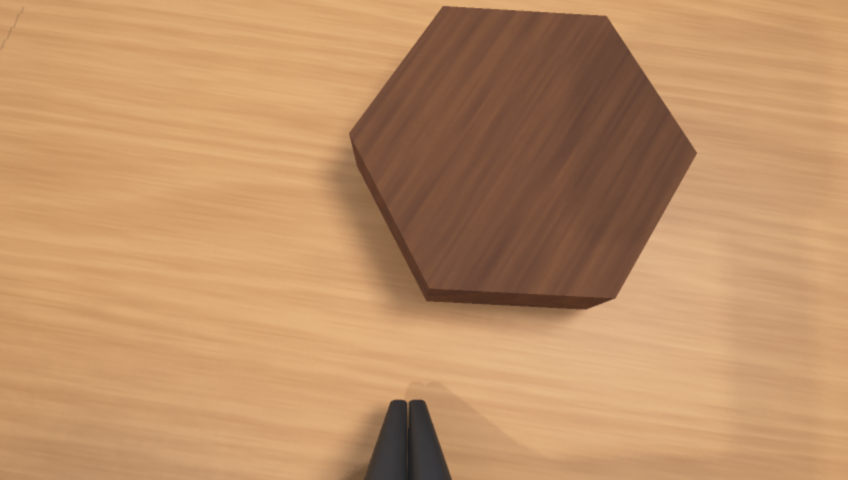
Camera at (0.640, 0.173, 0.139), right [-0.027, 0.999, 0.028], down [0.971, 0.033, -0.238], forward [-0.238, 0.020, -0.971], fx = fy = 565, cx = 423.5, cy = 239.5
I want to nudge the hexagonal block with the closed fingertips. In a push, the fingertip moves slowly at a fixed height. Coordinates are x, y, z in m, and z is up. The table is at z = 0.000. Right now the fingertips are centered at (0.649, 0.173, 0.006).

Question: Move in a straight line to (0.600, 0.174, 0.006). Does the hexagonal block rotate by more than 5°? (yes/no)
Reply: yes
